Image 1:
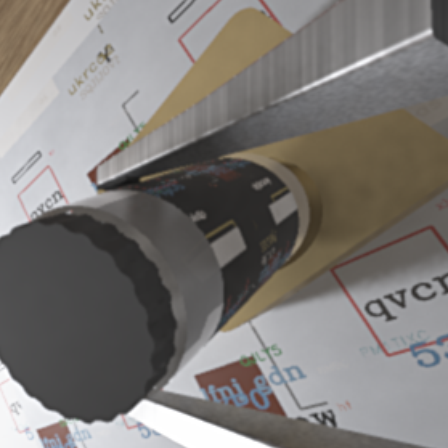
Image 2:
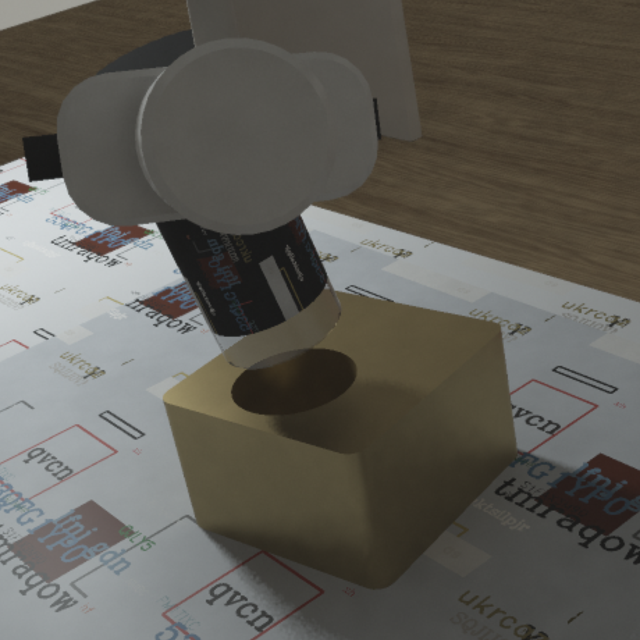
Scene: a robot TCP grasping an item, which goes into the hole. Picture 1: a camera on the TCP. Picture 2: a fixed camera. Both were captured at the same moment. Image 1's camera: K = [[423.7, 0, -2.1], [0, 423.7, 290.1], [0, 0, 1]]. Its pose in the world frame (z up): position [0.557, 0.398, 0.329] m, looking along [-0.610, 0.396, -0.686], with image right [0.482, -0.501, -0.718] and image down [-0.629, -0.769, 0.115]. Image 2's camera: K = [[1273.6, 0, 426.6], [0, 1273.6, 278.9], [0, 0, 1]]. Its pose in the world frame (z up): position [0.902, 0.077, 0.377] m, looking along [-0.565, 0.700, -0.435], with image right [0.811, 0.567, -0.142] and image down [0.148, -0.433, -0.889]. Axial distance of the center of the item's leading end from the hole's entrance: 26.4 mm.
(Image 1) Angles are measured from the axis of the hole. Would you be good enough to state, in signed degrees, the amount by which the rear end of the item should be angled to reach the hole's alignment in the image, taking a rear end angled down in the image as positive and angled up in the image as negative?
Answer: -12°
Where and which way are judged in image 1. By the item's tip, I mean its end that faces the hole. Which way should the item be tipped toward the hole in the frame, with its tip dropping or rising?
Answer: dropping
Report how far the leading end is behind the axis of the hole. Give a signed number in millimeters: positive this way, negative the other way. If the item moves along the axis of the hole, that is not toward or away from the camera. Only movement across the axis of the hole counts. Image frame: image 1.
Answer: -0.5
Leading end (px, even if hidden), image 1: (234, 217)
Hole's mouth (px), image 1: (250, 217)
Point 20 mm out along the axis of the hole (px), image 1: (238, 217)
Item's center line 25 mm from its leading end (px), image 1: (215, 228)
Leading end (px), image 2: (283, 333)
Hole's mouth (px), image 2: (294, 380)
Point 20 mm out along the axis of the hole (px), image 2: (286, 344)
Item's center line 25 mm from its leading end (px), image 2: (263, 289)
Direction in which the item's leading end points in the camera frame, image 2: [0.34, 0.83, 0.45]
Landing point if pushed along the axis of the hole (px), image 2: (294, 380)
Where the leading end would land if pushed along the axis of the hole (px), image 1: (251, 217)
